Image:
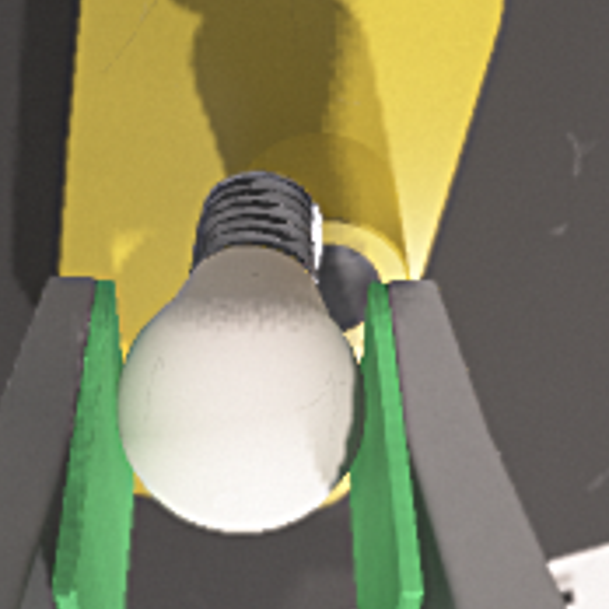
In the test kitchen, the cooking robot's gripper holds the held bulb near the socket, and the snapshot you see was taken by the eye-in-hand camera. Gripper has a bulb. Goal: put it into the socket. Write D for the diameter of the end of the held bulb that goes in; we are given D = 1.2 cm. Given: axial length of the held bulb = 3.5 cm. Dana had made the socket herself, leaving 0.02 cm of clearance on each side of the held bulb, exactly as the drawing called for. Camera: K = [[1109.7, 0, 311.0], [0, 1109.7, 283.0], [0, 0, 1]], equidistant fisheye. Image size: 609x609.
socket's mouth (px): [322, 291]
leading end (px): [260, 216]
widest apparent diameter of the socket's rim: 120 px
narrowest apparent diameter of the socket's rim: 93 px
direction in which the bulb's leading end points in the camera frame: [0.03, -0.66, 0.75]
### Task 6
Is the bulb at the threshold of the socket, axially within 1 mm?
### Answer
yes
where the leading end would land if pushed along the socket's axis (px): [260, 213]
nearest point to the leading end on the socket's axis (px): [322, 294]
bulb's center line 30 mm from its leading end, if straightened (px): [254, 442]
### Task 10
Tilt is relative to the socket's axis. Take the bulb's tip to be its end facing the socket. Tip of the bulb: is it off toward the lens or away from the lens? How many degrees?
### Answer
Toward the lens, 2°
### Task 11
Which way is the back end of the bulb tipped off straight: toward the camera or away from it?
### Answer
The back end is tipped away from the camera.
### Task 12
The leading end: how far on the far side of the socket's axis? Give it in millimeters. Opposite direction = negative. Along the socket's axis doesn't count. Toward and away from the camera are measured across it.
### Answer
-9.9
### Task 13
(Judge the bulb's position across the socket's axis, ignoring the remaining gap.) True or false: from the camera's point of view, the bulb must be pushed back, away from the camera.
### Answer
True
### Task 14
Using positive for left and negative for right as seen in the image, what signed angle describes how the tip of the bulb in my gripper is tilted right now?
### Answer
-3°
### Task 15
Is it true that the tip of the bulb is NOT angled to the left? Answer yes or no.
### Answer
yes
